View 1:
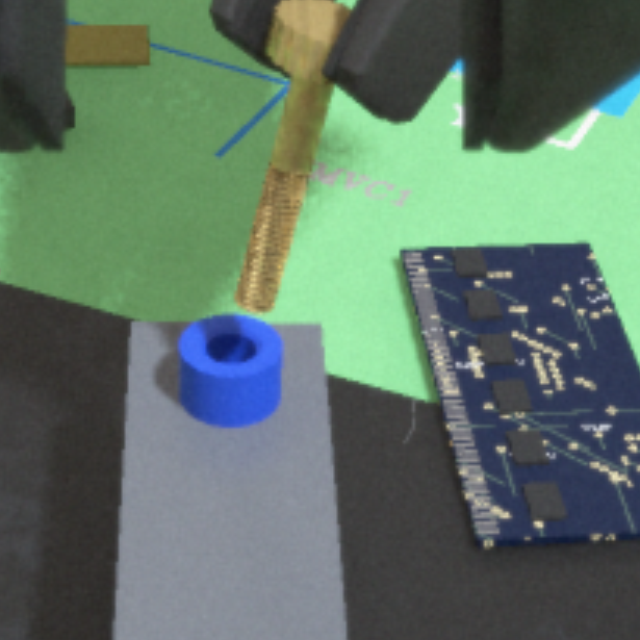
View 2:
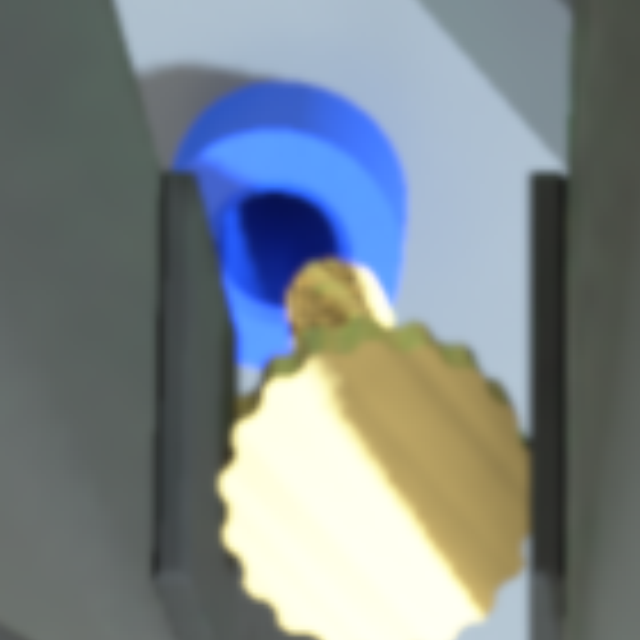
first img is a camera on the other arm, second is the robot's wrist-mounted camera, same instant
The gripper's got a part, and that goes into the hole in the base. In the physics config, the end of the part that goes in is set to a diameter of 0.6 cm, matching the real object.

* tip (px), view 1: (254, 303)
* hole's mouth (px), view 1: (230, 344)
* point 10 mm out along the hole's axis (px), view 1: (231, 289)
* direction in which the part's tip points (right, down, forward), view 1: [-0.25, 0.81, 0.53]
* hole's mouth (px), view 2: (278, 253)
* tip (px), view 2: (334, 308)
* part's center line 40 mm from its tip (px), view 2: (376, 477)
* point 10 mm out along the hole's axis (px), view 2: (266, 315)
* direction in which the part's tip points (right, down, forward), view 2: [-0.11, -0.41, 0.90]
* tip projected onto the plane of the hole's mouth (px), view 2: (343, 250)
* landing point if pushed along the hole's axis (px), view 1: (252, 355)

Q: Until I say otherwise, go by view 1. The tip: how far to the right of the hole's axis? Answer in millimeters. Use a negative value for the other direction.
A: 3.2

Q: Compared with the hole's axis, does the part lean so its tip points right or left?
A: left

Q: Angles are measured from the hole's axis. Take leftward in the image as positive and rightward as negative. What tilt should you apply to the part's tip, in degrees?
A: -11°

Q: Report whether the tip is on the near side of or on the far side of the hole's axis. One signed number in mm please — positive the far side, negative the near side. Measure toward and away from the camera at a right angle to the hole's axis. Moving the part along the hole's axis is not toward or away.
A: -2.4

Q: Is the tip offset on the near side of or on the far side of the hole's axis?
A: near side

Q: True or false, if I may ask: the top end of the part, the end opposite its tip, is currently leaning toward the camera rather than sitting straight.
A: False
